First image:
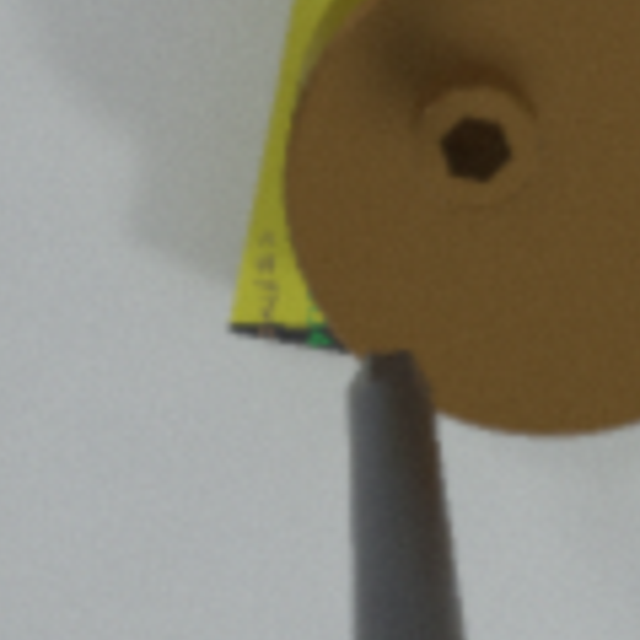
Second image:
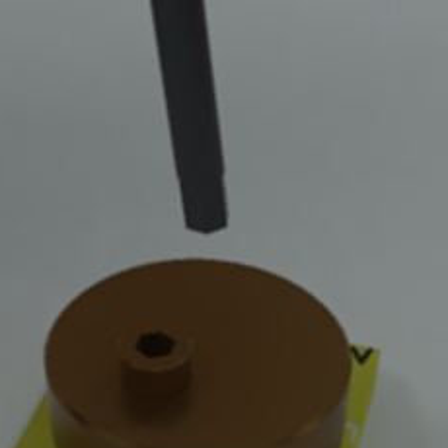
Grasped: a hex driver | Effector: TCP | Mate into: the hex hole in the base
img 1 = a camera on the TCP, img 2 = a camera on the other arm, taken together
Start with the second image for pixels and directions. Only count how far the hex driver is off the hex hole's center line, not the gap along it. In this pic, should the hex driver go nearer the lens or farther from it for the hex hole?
Farther

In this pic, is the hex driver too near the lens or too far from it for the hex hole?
Too near

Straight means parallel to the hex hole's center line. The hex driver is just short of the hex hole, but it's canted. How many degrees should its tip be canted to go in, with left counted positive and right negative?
+7°

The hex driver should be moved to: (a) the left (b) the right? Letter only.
a

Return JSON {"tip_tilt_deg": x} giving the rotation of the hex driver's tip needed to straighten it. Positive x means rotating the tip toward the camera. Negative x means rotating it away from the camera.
{"tip_tilt_deg": -3}

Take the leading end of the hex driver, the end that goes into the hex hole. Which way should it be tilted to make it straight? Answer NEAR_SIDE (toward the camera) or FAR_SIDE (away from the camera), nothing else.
FAR_SIDE

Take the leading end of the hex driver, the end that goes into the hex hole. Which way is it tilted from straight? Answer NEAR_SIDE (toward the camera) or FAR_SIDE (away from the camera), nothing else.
NEAR_SIDE

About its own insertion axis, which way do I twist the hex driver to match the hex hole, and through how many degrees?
Clockwise, through 12 degrees.
